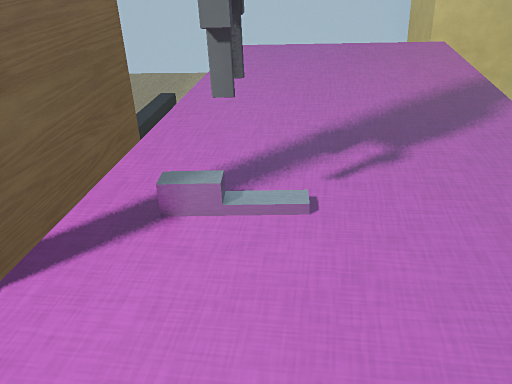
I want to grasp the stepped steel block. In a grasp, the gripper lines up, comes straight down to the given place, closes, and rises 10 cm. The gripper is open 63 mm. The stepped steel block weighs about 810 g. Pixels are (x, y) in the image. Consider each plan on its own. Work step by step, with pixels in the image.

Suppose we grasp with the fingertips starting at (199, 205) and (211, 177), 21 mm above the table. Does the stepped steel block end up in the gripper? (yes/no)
Way in: clear.
The fingers overlap it by 16 mm from their tips.
Width at the pads: 30 mm
Once gripped, the pads press on it head-on.
Weight: about 810 g
Center of mass: (215, 196), 10 mm horizontally from the middle of where it's gripped
The pads can hold that.
Answer: yes

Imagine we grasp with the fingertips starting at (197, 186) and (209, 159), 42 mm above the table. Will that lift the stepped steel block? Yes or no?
Way in: clear.
Between the pads: nothing. They close 5 mm short of it.
Answer: No

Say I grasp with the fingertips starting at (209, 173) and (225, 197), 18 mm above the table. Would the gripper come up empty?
Way in: a finger hits the stepped steel block at (215, 182).
Answer: Yes

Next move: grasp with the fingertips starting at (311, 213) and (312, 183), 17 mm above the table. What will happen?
Way in: clear.
Between the pads: nothing. They close 4 mm short of it.
Answer: The fingers miss it, and close on air.

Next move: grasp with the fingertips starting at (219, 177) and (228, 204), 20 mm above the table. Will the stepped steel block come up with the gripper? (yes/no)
Way in: clear.
The fingers overlap it by 17 mm from their tips.
Width at the pads: 31 mm
Once gripped, the pads press on it about 5° from head-on.
Weight: about 810 g
Center of mass: (215, 196), 6 mm horizontally from the middle of where it's gripped
The pads can hold that.
Answer: yes
